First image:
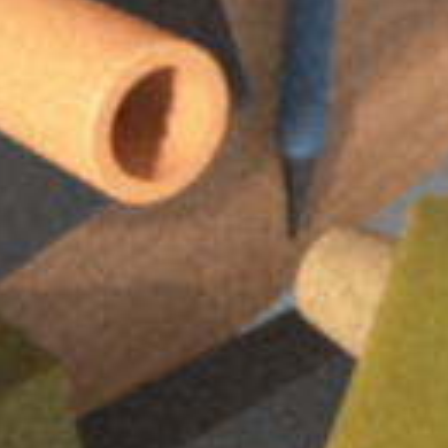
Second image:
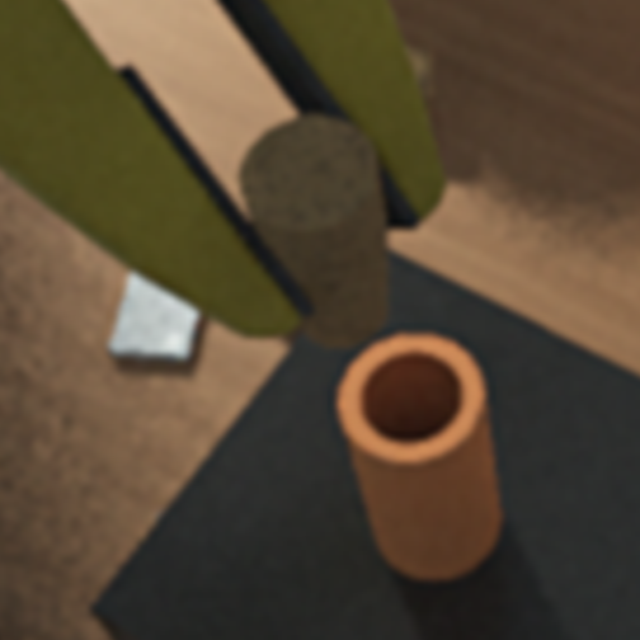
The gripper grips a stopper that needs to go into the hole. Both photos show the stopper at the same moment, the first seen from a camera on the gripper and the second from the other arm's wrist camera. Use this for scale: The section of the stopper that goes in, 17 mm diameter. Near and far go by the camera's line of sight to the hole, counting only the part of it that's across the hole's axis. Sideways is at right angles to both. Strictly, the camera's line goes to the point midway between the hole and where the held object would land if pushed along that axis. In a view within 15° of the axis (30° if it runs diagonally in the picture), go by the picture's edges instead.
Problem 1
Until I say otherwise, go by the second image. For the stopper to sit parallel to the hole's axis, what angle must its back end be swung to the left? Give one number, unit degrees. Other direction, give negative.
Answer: 0
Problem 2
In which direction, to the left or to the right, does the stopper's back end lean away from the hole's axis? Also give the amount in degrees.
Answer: 0 degrees
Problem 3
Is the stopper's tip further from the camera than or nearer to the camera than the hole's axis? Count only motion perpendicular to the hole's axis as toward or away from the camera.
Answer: nearer
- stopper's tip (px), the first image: (335, 272)
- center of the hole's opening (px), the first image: (161, 124)
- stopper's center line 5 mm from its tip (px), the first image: (363, 287)
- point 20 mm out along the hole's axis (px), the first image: (254, 172)
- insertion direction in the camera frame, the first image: [-0.74, -0.30, 0.60]
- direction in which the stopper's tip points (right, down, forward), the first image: [-0.75, -0.30, 0.59]
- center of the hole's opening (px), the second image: (411, 397)
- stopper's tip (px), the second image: (343, 309)
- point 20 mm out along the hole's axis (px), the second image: (399, 338)
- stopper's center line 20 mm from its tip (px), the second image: (325, 237)
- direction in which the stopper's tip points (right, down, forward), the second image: [-0.02, 0.56, 0.83]
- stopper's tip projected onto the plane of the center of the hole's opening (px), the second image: (371, 420)
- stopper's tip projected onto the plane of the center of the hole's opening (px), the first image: (158, 174)
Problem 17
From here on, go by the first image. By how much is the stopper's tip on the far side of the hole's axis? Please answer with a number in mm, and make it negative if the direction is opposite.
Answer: 4.1
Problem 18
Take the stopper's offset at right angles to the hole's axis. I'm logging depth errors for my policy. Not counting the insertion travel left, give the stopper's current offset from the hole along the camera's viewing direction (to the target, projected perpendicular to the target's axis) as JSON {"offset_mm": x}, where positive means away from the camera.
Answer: {"offset_mm": 4.1}
